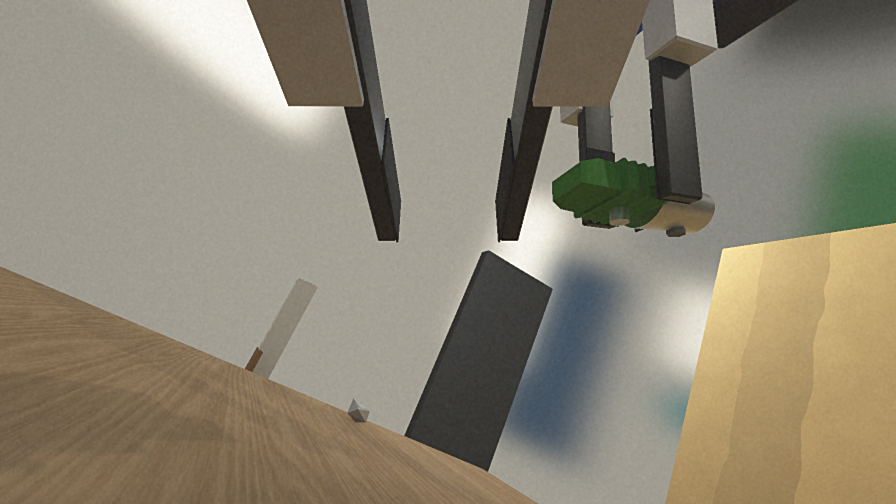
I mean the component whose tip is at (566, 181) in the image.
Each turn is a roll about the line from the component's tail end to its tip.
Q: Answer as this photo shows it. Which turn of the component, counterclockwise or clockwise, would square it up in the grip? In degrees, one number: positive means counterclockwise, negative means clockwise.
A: -6
